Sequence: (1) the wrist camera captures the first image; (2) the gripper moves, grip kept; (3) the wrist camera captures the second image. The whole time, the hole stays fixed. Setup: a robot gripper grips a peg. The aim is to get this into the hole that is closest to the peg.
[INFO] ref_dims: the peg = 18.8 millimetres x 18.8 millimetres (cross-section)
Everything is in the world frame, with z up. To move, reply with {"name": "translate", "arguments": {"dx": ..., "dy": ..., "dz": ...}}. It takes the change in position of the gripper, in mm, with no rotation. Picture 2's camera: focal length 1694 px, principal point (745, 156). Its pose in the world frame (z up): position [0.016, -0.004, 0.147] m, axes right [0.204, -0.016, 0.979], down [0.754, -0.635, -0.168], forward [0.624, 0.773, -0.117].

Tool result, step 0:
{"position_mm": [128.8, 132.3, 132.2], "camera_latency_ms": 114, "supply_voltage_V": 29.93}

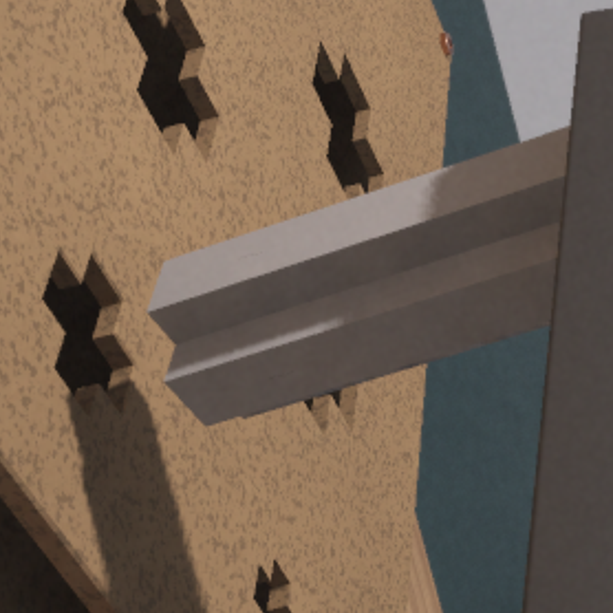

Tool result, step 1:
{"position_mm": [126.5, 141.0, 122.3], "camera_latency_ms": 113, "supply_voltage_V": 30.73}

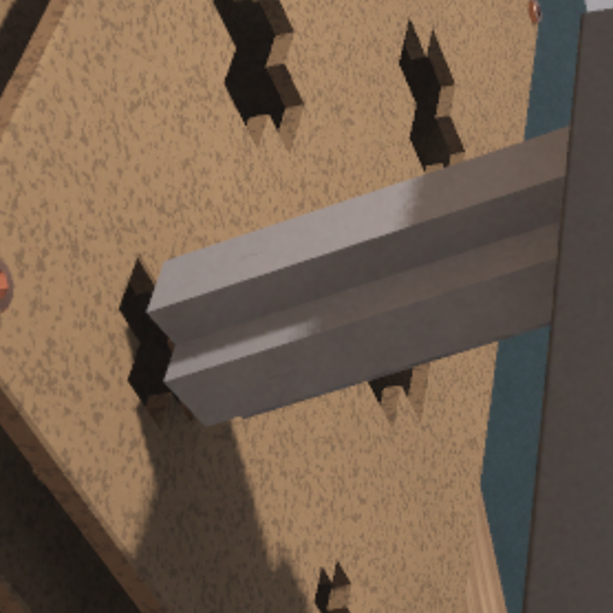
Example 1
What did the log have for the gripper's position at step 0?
[128.8, 132.3, 132.2]
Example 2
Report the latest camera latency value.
113 ms
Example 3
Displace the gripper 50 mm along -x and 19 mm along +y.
{"name": "translate", "arguments": {"dx": -50.0, "dy": 19.0, "dz": 0.0}}
